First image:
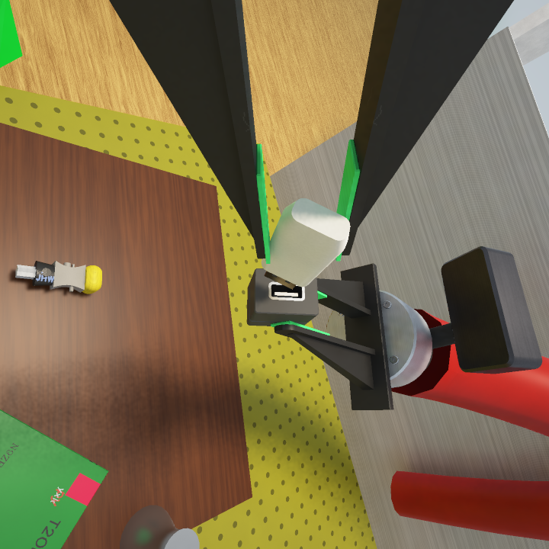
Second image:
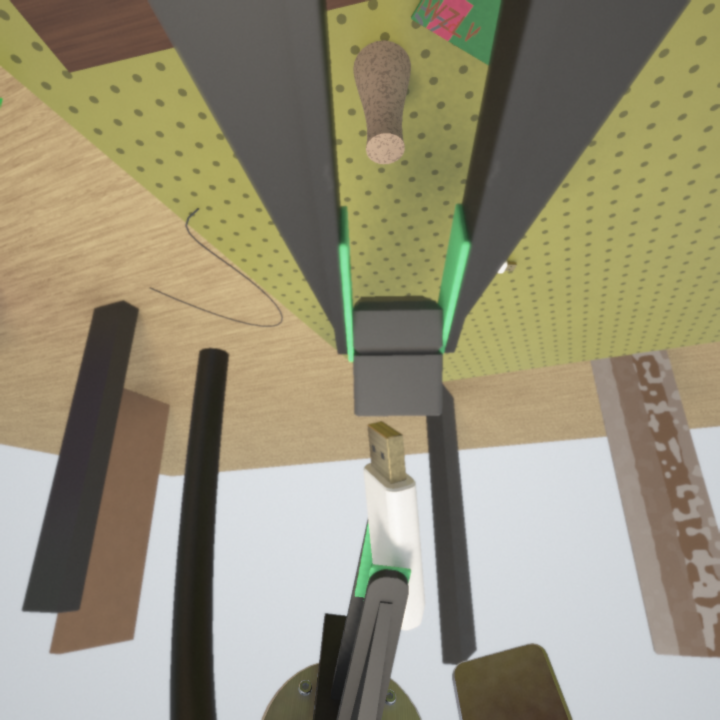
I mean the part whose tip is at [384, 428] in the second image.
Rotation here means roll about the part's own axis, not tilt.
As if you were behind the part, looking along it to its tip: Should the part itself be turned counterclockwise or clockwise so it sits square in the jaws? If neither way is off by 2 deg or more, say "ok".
counterclockwise
